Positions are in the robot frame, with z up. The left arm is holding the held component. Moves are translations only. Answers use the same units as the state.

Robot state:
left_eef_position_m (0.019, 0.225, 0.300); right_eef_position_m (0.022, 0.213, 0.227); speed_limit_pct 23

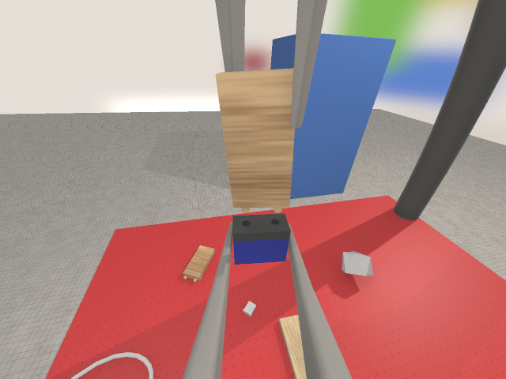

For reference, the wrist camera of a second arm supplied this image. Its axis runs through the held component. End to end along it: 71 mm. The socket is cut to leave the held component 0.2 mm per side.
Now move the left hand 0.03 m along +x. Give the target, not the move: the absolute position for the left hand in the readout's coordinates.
(0.049, 0.225, 0.300)
